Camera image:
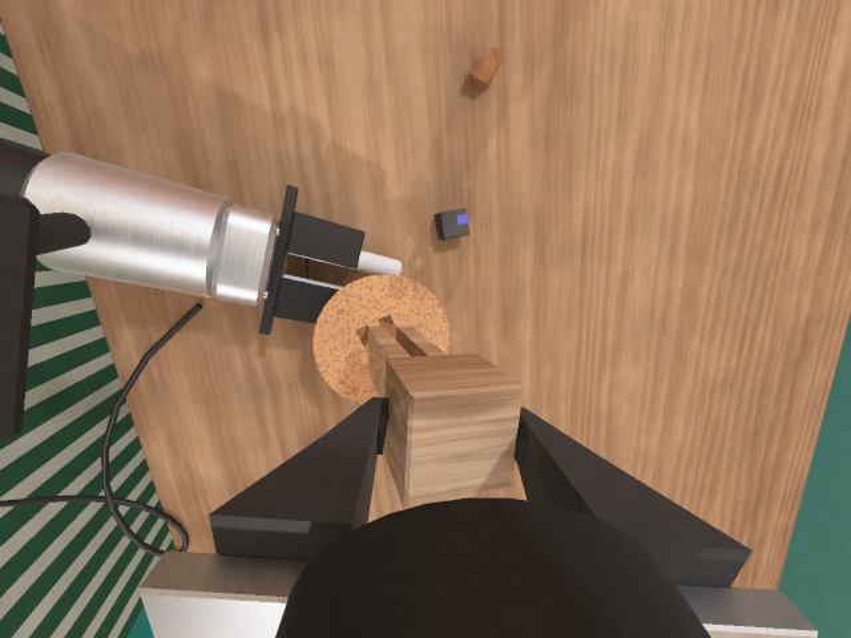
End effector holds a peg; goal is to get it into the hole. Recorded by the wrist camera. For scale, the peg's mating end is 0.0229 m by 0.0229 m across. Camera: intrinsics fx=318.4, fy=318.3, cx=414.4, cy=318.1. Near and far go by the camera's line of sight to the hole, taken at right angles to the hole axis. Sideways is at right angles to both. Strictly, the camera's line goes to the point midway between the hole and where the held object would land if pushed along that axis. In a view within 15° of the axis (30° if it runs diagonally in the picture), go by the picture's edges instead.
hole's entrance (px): [380, 338]
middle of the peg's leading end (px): [388, 346]
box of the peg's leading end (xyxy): [369, 327, 408, 366]
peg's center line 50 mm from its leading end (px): [416, 382]
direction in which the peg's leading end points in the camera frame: [-0.29, -0.20, 0.94]
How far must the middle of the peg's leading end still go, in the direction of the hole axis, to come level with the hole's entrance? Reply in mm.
Can't tell exactly at this size: roughly 19 to 40 mm. A closer look would help.
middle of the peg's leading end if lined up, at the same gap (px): [387, 353]
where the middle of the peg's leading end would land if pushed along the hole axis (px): [381, 332]
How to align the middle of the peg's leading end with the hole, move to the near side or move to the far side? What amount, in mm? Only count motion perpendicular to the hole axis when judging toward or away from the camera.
far side, 2.9 mm
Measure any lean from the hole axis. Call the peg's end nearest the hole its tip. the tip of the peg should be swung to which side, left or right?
right
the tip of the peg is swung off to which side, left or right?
left
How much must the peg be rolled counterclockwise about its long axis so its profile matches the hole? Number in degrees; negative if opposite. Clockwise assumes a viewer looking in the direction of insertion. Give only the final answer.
27
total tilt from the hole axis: 4°
